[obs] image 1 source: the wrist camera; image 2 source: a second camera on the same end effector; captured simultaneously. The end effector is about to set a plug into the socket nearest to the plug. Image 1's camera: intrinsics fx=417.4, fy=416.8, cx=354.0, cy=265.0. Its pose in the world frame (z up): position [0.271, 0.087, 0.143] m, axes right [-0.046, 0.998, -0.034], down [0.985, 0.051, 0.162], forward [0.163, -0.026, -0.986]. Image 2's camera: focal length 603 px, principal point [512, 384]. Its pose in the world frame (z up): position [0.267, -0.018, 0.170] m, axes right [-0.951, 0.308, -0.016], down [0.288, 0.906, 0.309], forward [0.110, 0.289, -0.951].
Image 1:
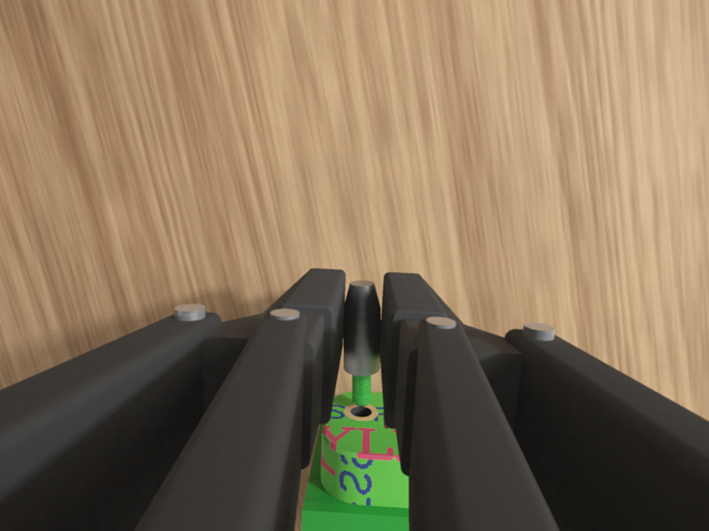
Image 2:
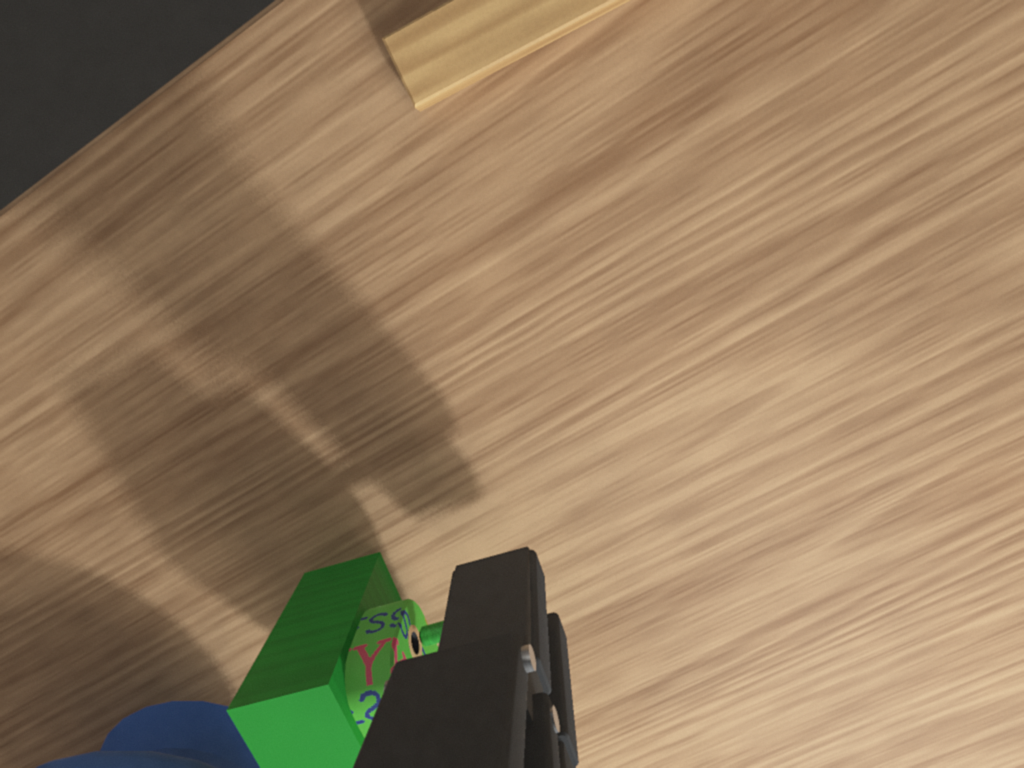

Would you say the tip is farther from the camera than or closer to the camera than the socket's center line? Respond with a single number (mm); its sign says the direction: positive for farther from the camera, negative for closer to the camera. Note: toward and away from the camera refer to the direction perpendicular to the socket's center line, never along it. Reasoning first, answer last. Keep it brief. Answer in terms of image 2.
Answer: Image 2: tip at [421, 637], socket at [415, 643]
Image 1: tip at [361, 403], socket at [361, 411]
Let g be the gap along the axis, d the offset away from image 2's camera, and s the offset downward in image 2
s ≈ -1.1 mm
In image 2 it looks 2.1 mm out along the axis: 0.94 g + 0.35 d = 2.1
In image 1 it looks 0.0 mm across the axis (right is positive): 0.6 d + 0.8 s = 0.0
Solving: g = 1.7 mm, d = 1.5 mm
Answer: 1.5
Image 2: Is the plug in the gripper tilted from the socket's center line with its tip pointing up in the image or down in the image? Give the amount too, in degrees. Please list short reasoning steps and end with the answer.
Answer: Tip at [421, 637]
10 mm back along its center line: [454, 628]
If it were straight, that would be at [455, 628]
The difference has a component of 0.6 px up in the image
At about 3.81 px/mm, that's 0.6 / 3.81 = 0.2 mm
Its rear end leans asin(0.2 / 10) = 1° that way, so its tip points down in the image
Answer: 1° down
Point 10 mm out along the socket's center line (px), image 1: [362, 378]
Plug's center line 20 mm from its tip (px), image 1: [361, 337]
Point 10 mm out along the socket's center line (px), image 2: [448, 634]
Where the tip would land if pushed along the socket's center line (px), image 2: [416, 638]
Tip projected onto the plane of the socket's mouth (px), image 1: [361, 408]
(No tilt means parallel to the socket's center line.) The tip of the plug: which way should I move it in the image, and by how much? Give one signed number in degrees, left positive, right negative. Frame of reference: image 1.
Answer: 2°
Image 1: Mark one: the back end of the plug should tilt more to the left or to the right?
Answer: right
